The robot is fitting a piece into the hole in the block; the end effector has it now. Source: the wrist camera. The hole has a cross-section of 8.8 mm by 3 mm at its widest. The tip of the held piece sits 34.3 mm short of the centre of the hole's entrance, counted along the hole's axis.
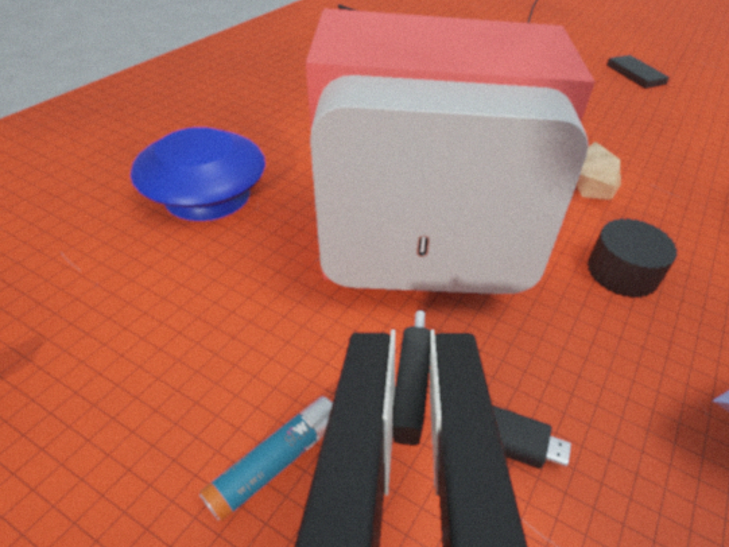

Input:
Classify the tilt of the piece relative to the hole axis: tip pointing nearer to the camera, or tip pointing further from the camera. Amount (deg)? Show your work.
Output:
Tip at (420, 318)
30 mm back along its center line: (408, 416)
If it were straight, that would be at (422, 411)
The difference has a component of 6.5 px further from the camera
At about 2.03 px/mm, that's 6.5 / 2.03 = 3.2 mm
Its tail end leans asin(3.2 / 30) = 6° that way, so its tip points nearer to the camera
Answer: nearer, 6°
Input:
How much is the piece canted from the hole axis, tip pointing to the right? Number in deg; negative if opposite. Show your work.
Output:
Tip at (420, 318)
30 mm back along its center line: (408, 416)
If it were straight, that would be at (422, 411)
The difference has a component of 14.6 px to the left
At about 3.98 px/mm, that's 14.6 / 3.98 = 3.7 mm
Its tail end leans asin(3.7 / 30) = 7° that way, so its tip points to the right
Answer: 7
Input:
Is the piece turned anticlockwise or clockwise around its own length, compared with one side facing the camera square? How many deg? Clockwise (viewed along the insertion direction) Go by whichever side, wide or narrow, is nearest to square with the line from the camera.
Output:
anticlockwise, 3°
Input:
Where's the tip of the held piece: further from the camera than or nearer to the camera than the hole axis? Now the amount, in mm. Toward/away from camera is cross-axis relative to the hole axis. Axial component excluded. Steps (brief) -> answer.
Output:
Tip at (420, 318), hole at (423, 246)
Gap along the axis ≈ 34.3 mm
Pushed straight in, it lands at (418, 240)
Its miss has a component of 5.9 px nearer to the camera
Scale that way ≈ 2.24 px/mm
Offset = 5.9 / 2.24 = 2.6 mm
Answer: nearer, 2.6 mm
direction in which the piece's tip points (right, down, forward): [0.11, -0.80, 0.59]
